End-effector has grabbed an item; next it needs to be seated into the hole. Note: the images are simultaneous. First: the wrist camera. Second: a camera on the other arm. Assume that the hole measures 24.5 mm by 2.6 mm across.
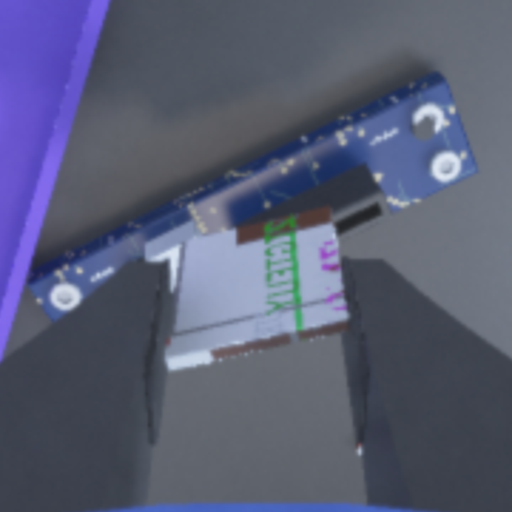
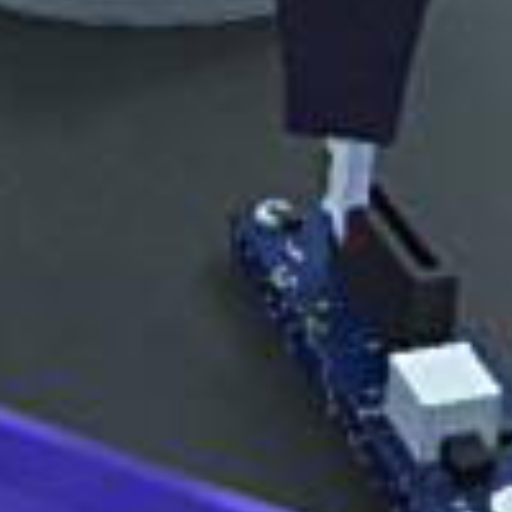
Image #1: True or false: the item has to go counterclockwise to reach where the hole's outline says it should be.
True.
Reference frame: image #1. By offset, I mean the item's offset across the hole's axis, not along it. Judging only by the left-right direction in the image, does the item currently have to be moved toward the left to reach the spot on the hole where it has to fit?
No
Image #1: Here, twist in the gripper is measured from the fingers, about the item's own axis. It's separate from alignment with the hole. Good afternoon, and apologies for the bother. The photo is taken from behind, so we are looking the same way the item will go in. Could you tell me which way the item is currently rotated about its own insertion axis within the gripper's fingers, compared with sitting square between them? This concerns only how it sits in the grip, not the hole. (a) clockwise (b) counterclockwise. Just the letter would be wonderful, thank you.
b
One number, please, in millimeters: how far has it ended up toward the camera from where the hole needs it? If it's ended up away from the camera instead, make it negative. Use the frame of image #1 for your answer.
+9.5 mm
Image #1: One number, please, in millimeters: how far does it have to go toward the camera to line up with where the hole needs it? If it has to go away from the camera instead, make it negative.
-9.5 mm
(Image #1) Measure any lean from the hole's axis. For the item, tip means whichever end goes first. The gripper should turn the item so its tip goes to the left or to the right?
So the tip goes to the left.
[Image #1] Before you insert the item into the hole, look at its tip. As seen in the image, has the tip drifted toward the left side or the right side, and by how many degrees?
The right side, 7.0 degrees
